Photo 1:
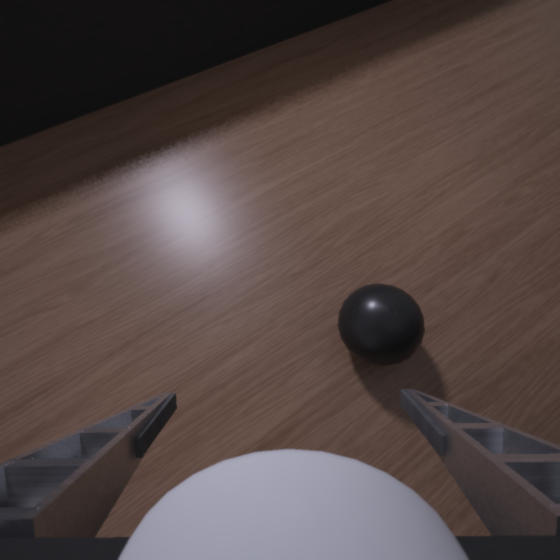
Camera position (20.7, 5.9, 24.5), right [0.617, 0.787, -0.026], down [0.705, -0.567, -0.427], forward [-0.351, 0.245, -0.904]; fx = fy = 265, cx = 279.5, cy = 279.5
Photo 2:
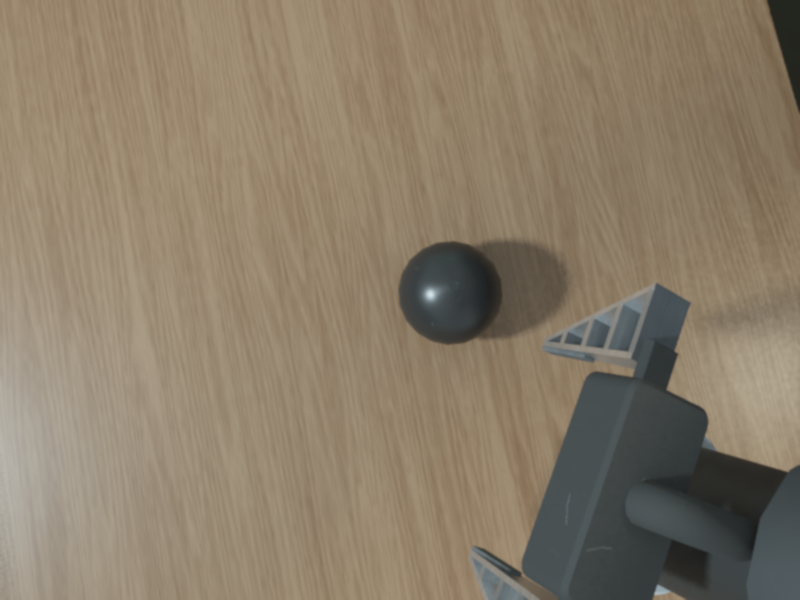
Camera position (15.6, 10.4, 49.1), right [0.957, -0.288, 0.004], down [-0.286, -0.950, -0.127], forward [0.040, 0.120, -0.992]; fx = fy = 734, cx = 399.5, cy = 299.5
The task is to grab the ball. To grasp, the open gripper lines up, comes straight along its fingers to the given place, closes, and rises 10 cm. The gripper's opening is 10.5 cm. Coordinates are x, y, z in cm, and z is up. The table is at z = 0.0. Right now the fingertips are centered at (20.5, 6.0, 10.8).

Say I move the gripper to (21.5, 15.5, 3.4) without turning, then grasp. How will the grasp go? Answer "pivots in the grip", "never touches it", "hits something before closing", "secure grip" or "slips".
secure grip

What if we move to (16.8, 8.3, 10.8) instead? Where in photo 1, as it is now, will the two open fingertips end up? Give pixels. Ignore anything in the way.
(180, 313) and (374, 309)

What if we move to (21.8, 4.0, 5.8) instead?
(188, 443) and (362, 441)

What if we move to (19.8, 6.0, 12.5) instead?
(154, 385) and (402, 382)

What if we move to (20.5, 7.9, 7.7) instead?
(224, 379) and (401, 377)

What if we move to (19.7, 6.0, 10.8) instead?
(168, 386) and (386, 382)

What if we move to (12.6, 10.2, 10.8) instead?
(174, 243) and (345, 239)

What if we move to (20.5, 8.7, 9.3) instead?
(229, 368) and (423, 364)

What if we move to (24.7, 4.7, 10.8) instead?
(196, 512) and (458, 510)
